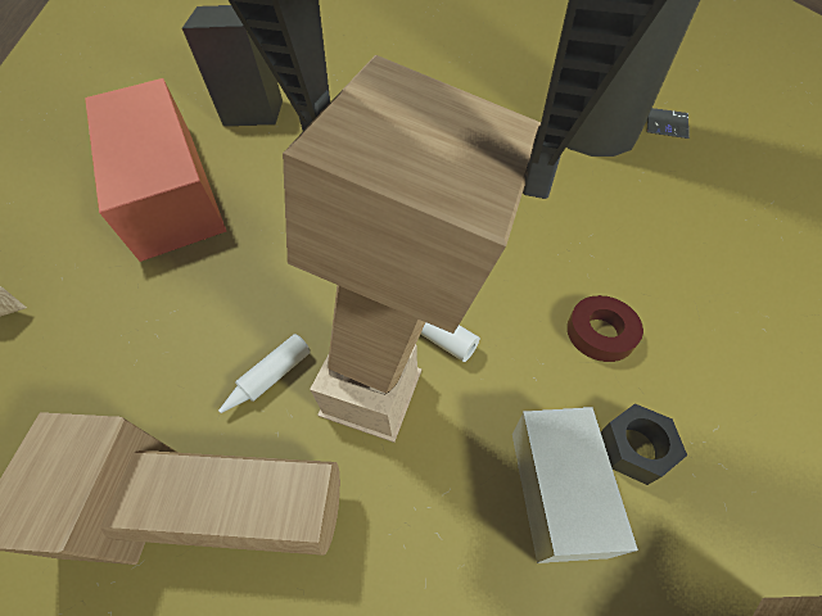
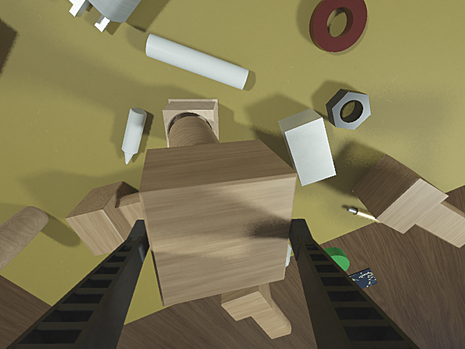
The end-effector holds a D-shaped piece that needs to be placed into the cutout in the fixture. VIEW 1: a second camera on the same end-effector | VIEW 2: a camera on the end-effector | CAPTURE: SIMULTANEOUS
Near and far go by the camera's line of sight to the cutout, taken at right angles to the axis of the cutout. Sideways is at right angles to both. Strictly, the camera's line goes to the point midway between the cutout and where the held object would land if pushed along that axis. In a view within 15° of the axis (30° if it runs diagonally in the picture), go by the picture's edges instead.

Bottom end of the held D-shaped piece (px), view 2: (191, 138)
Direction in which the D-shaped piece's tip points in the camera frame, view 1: [-0.21, 0.54, 0.82]
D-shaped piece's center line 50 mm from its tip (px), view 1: (380, 311)
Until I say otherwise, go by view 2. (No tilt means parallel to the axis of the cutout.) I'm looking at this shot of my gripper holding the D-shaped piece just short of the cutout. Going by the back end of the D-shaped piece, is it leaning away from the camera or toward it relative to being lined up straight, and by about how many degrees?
Toward the camera, 9°
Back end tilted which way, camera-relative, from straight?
Toward the camera.
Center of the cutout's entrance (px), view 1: (364, 365)
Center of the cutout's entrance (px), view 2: (190, 134)
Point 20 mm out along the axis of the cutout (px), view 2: (186, 142)
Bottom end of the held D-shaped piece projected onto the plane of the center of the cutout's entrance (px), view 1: (367, 369)
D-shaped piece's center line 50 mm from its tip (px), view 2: (198, 160)
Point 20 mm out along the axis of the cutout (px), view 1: (359, 346)
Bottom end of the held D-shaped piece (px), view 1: (365, 363)
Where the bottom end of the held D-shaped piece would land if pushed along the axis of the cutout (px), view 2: (192, 135)
